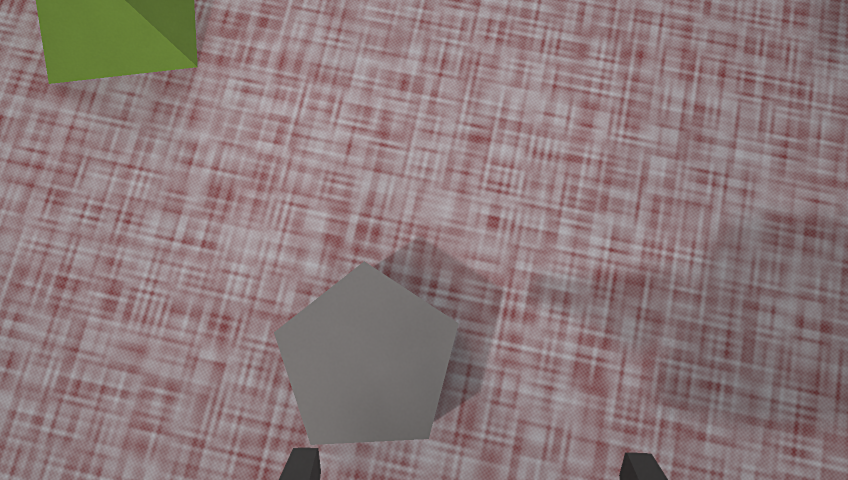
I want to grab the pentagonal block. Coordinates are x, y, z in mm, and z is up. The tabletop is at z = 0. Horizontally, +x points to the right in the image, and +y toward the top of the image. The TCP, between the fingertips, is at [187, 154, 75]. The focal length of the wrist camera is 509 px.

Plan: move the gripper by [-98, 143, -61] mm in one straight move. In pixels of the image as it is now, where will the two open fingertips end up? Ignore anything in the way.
[106, 18] and [277, 20]

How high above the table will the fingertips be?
14 mm

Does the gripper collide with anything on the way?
Yes.

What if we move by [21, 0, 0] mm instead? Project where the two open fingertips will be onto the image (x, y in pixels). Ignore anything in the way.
[415, 459] and [718, 464]
